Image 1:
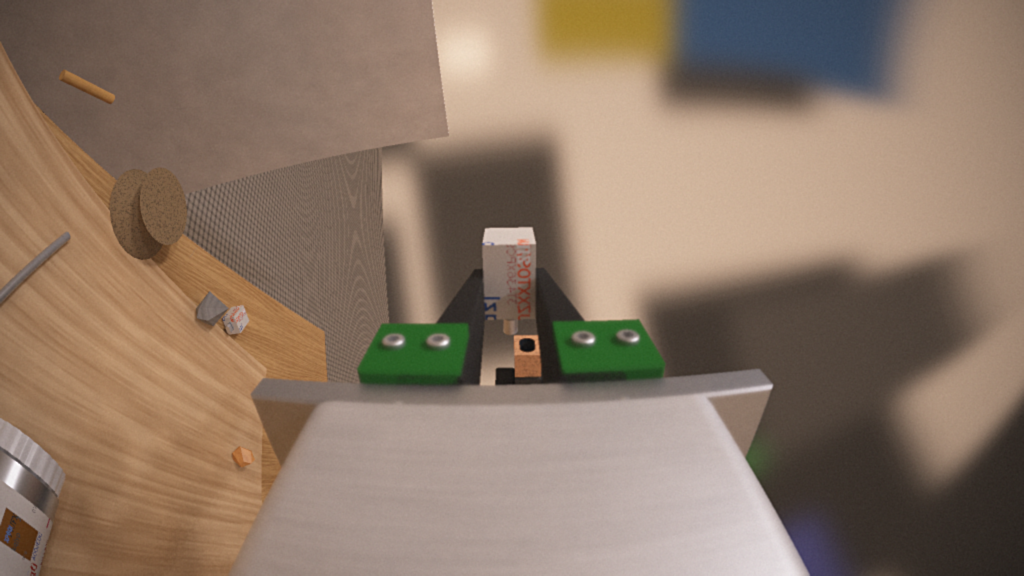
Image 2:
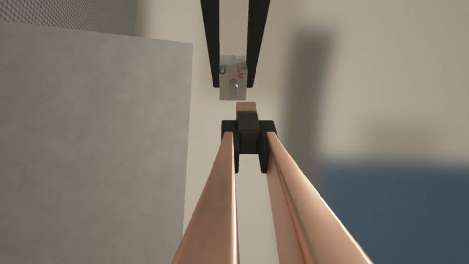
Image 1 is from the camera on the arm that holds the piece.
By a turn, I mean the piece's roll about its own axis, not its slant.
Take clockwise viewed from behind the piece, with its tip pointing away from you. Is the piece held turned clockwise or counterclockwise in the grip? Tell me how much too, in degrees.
0°

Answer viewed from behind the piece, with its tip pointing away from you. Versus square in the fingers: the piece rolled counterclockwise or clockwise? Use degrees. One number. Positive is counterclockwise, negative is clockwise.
0
